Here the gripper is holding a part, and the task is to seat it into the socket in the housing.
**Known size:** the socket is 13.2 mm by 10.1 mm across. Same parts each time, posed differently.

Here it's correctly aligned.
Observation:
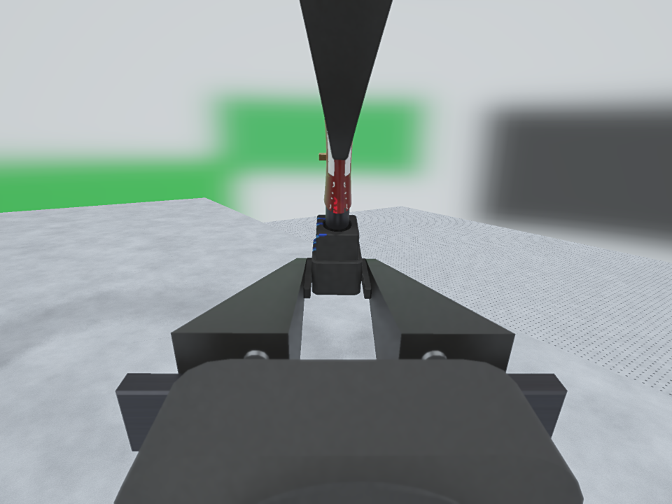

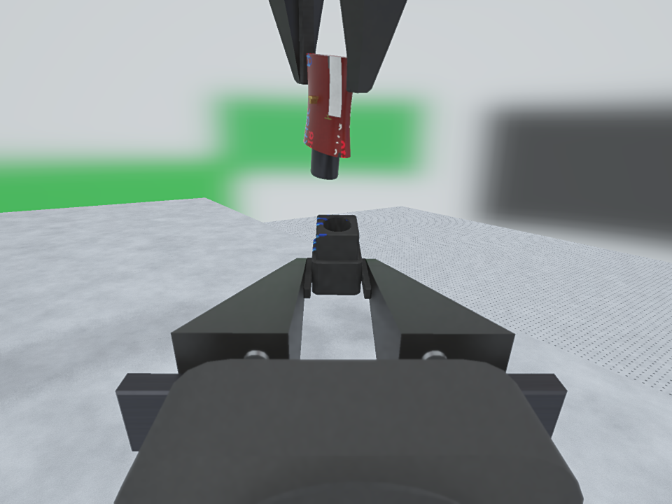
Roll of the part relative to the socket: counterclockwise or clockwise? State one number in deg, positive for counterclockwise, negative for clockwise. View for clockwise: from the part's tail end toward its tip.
30
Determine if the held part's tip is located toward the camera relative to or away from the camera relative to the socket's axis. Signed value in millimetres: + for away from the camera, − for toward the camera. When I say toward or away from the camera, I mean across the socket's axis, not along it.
-0.1
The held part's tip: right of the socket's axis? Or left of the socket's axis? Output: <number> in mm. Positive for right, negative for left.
-4.8
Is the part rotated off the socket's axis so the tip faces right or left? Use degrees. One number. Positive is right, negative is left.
-3
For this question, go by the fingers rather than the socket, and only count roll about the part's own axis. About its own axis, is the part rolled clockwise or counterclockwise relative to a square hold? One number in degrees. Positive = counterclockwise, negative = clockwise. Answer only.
-1
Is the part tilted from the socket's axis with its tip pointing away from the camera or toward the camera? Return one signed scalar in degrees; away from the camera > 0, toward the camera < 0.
0
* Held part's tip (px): [324, 174]
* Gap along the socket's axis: 17.8 mm

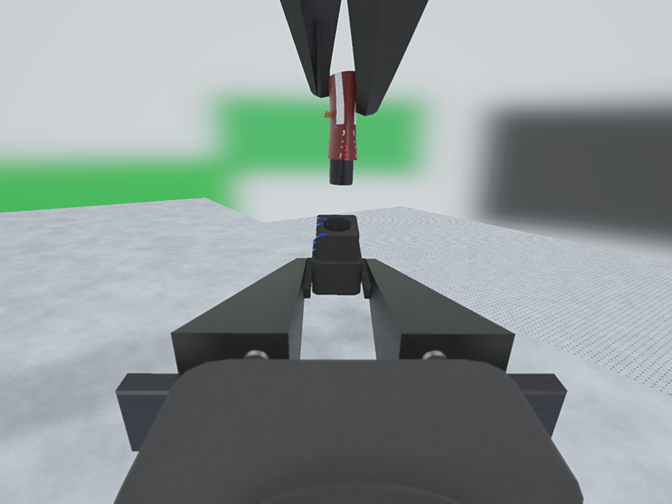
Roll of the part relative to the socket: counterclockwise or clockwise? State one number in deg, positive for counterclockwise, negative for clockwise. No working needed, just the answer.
10
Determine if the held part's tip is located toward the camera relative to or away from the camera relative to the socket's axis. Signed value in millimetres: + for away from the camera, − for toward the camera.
9.1
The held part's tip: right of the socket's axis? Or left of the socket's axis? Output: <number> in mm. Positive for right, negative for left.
1.0
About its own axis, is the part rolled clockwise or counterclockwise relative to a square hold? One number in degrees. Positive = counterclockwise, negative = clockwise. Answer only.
-28
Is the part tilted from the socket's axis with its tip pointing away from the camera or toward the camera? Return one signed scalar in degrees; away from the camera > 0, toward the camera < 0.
-12
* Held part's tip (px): [340, 183]
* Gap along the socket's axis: 11.9 mm

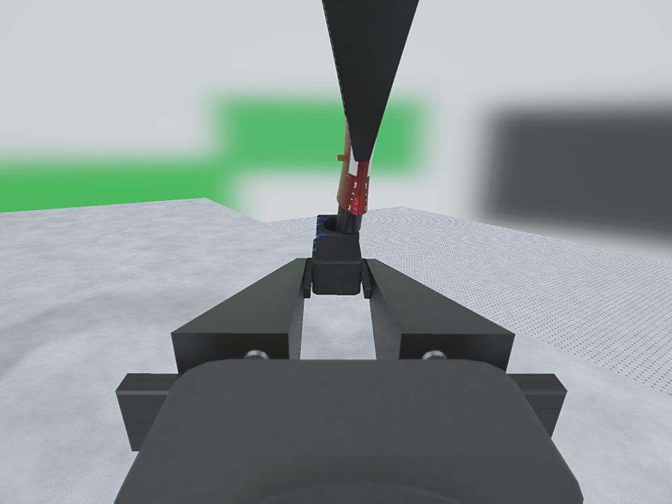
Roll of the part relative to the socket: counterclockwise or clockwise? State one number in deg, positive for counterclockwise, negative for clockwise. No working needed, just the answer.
7
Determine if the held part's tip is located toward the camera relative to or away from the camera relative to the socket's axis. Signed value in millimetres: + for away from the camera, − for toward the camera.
-4.3
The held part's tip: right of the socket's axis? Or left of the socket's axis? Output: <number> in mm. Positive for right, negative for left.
3.9
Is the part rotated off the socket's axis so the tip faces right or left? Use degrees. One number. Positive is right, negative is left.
-5
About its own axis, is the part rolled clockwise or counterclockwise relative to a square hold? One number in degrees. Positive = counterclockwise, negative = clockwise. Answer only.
6
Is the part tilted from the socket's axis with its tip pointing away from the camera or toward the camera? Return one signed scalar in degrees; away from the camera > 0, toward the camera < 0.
-4
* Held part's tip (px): [348, 227]
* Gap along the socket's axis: 0.6 mm

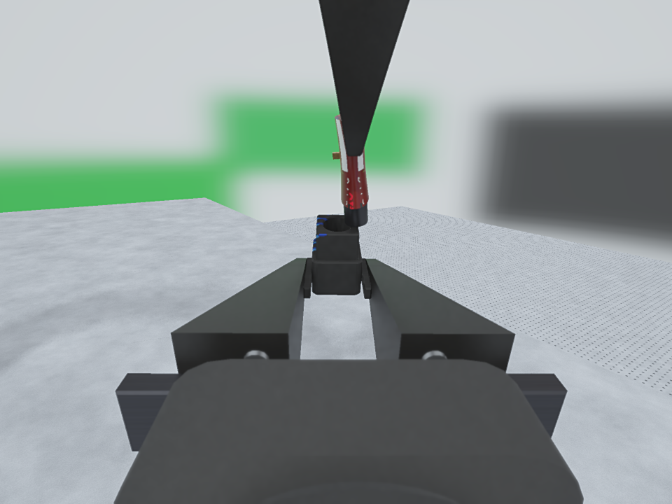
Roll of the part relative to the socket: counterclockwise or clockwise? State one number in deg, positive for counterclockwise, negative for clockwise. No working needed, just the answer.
-3
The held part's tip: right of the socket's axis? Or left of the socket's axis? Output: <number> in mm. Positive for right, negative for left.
6.8
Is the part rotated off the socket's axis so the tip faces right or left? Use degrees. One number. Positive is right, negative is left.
6
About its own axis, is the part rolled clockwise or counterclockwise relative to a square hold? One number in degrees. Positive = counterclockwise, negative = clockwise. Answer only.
-3
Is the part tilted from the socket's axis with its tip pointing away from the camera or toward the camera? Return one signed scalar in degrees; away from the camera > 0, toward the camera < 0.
-3
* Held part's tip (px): [356, 221]
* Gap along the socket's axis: 1.0 mm

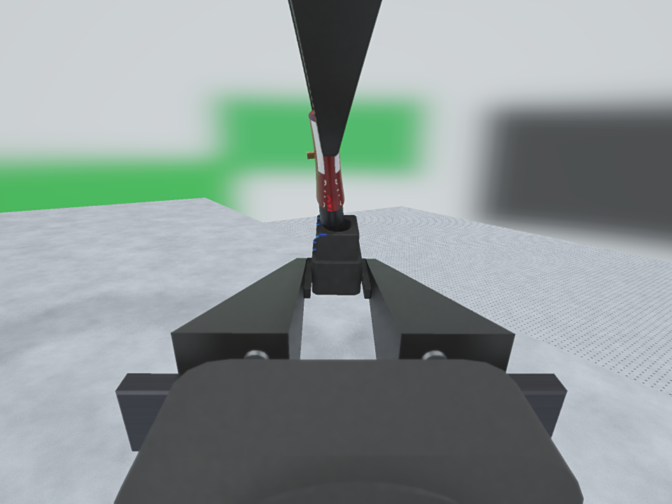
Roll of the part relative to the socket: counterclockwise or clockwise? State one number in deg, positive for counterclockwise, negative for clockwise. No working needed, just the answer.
4
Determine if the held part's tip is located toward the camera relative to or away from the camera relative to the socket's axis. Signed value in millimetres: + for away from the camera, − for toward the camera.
-0.1
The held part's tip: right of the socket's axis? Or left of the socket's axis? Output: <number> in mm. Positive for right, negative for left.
-1.9
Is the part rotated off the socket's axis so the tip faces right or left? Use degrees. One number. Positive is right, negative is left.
5
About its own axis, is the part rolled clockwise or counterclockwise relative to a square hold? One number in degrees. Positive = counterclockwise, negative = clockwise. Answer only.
-1
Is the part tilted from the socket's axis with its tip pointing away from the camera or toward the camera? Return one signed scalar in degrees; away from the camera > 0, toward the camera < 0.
2
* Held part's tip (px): [332, 219]
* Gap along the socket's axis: 1.5 mm

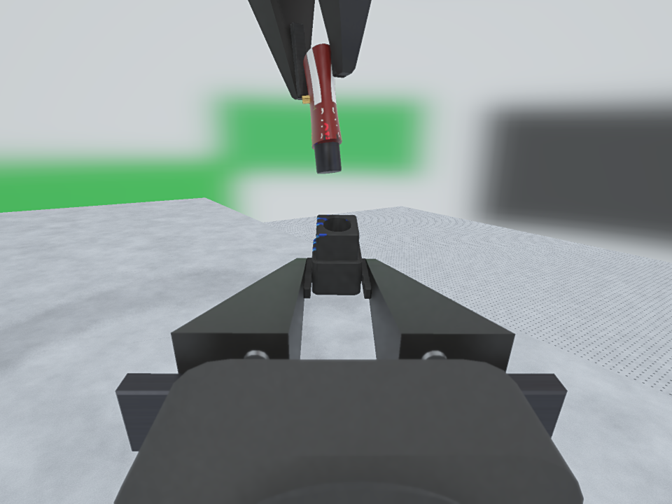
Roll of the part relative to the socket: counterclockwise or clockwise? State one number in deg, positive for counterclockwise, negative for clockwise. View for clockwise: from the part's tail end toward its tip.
8
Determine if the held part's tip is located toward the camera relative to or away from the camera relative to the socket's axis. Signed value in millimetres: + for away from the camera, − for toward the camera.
0.0
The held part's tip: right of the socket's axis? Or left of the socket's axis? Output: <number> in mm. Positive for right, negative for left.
-3.1
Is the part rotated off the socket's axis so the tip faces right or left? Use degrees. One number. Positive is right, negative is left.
7
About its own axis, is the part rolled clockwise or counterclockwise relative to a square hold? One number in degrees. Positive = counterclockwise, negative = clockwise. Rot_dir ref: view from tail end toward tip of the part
-25
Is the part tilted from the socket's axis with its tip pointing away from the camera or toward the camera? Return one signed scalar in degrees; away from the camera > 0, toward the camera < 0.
-20
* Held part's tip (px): [329, 172]
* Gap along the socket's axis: 18.7 mm

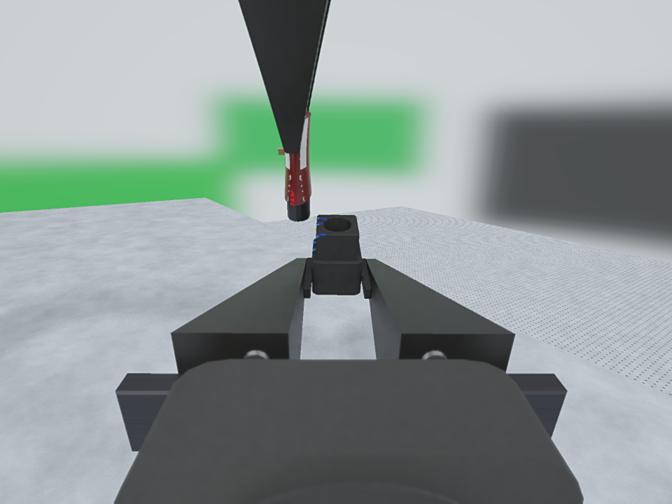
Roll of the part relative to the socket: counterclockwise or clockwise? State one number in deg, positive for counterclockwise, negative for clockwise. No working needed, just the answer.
0
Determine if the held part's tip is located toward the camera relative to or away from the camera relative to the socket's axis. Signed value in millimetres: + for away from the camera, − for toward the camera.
6.8
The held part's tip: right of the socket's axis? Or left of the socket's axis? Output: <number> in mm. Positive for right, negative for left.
-14.0
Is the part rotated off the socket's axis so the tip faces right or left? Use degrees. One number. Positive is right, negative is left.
0
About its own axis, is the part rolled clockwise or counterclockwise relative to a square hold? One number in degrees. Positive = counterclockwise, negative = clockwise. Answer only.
0
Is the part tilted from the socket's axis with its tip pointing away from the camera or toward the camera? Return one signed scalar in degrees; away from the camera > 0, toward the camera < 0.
0
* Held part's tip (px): [298, 216]
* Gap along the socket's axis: 0.2 mm
